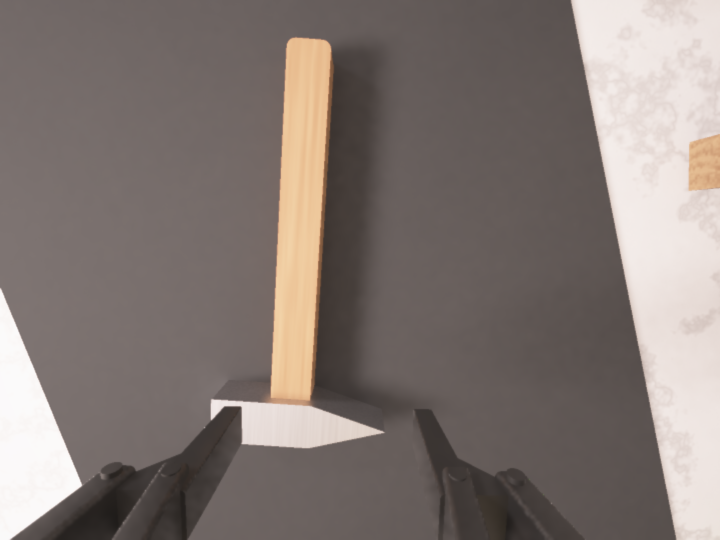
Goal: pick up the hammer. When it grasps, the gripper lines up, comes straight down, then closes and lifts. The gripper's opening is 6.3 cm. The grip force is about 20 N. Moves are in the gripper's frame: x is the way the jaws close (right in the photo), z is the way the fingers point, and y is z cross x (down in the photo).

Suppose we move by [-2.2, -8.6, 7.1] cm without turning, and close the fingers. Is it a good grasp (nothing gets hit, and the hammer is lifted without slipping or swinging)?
No.
